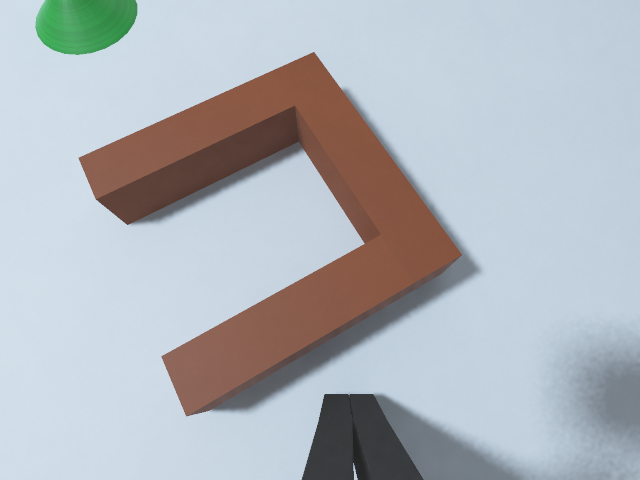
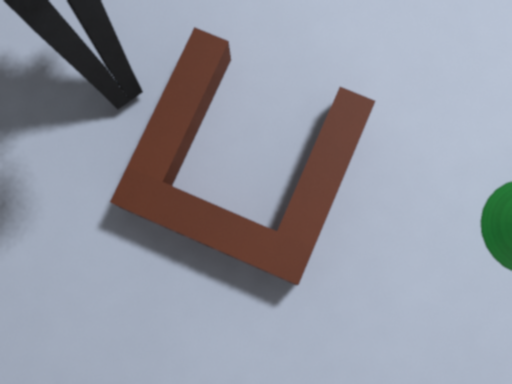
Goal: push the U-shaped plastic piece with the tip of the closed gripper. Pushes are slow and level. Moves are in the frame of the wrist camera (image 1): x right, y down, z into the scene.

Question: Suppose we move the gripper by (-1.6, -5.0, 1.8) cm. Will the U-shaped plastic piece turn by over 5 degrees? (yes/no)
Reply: no
